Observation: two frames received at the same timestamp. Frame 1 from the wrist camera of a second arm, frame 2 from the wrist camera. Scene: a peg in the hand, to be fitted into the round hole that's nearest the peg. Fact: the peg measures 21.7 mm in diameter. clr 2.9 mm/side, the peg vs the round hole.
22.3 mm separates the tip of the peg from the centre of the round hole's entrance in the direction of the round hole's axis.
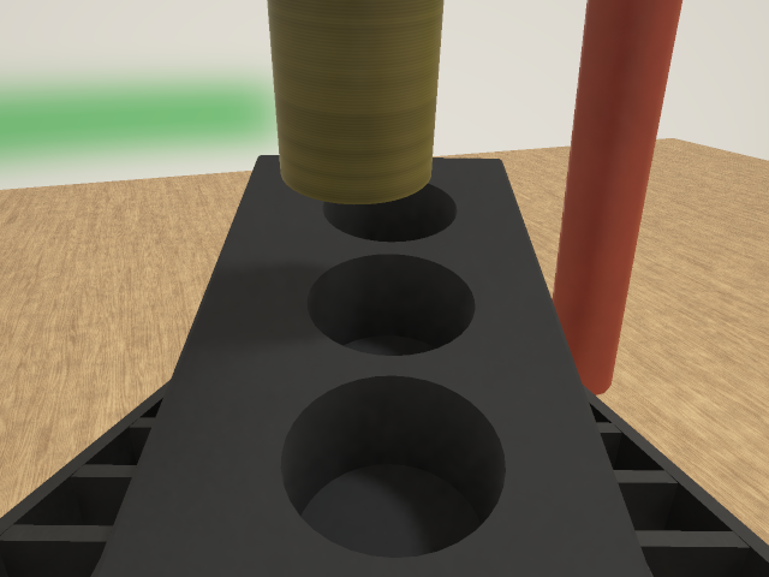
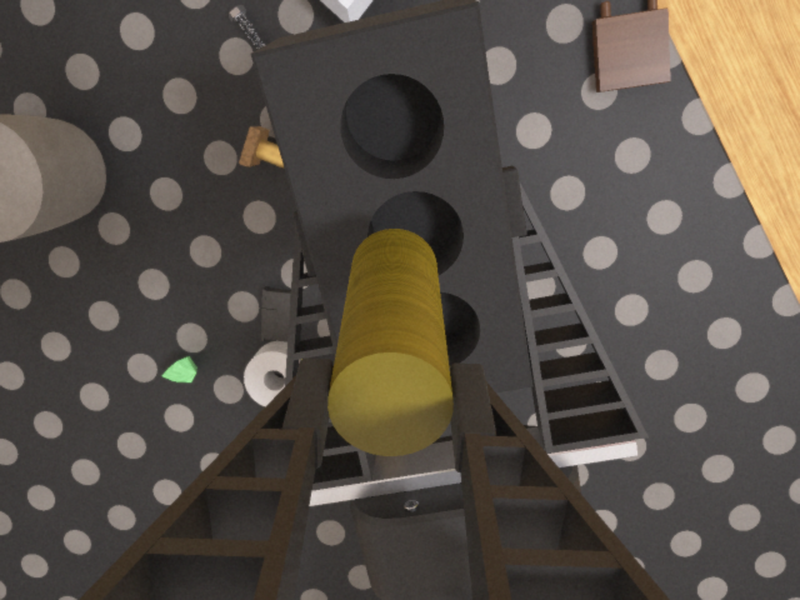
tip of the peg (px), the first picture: x=356, y=169
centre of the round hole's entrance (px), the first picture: x=391, y=299
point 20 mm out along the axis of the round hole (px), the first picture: x=394, y=189
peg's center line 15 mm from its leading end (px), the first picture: x=356, y=63
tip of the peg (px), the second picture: x=394, y=268
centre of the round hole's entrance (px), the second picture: x=415, y=237
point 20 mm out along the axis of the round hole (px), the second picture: x=416, y=266
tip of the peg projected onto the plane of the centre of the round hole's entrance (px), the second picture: x=395, y=236
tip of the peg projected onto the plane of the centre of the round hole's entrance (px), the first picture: x=357, y=293

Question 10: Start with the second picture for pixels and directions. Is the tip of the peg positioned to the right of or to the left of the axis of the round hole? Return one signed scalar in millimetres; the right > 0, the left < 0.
-6

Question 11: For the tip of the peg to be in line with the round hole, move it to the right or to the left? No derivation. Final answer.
right

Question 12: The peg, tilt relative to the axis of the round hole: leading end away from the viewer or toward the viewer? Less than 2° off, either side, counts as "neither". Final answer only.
neither

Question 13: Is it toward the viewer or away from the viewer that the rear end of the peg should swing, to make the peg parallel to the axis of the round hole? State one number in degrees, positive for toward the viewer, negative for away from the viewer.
-1

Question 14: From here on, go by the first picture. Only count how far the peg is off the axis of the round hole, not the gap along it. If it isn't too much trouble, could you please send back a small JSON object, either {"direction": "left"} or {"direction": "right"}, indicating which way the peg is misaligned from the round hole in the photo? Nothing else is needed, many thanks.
{"direction": "left"}
